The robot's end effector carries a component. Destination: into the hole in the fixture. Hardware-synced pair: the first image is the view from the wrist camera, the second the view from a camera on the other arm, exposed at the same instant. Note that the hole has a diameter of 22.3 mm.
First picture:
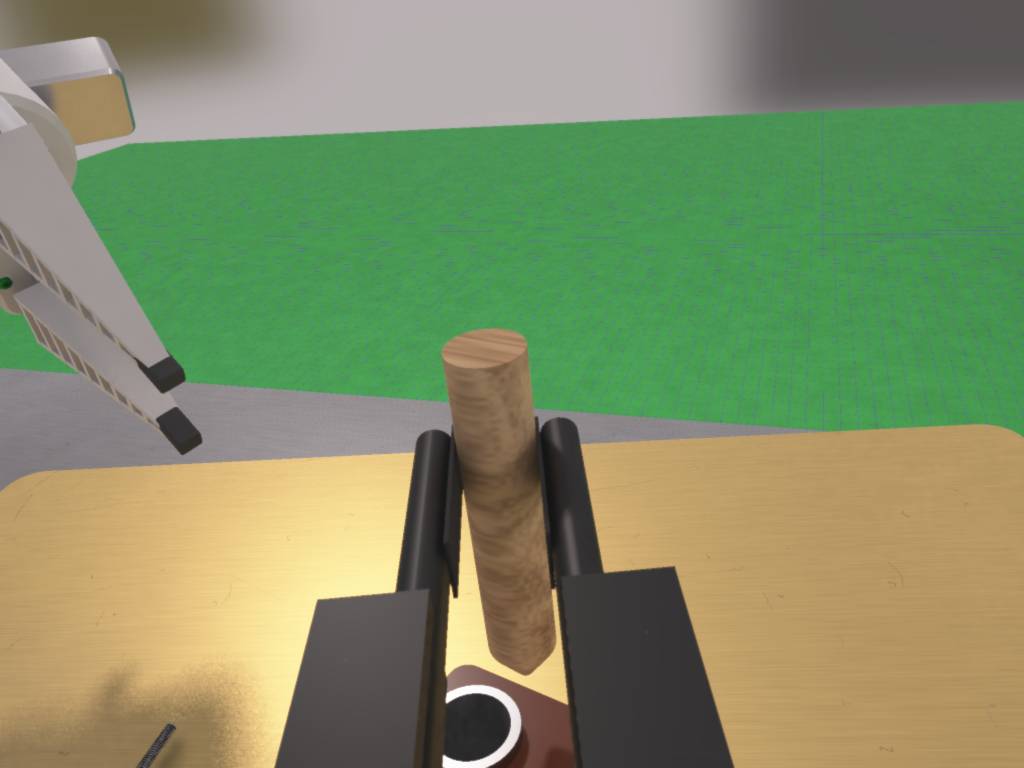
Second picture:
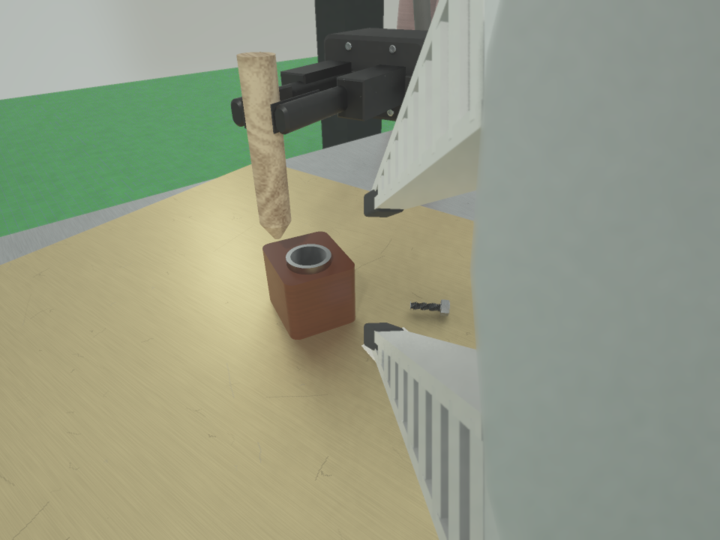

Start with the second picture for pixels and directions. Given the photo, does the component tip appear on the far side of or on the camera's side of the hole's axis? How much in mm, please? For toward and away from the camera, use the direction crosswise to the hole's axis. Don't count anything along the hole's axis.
far side, 5.2 mm
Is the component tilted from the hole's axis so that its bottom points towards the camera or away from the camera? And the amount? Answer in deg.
towards, 1 degree
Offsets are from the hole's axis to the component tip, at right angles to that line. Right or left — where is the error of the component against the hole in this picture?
Left
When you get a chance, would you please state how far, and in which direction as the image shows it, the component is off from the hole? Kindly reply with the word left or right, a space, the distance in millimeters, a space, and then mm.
left 17.5 mm
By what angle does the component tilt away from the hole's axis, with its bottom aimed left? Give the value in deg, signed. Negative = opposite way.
0
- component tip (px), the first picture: (525, 669)
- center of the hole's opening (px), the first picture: (471, 725)
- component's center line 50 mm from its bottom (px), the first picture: (507, 529)
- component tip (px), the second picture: (277, 237)
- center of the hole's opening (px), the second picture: (308, 255)
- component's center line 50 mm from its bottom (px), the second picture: (268, 156)
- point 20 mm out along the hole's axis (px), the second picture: (306, 226)
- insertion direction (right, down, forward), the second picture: [0.01, 0.83, 0.56]
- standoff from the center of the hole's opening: 11.7 mm
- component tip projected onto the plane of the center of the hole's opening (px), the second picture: (279, 254)
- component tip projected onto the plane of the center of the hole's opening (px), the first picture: (530, 698)
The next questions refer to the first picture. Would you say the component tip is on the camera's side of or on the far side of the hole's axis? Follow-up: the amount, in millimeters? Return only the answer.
far side, 5.2 mm
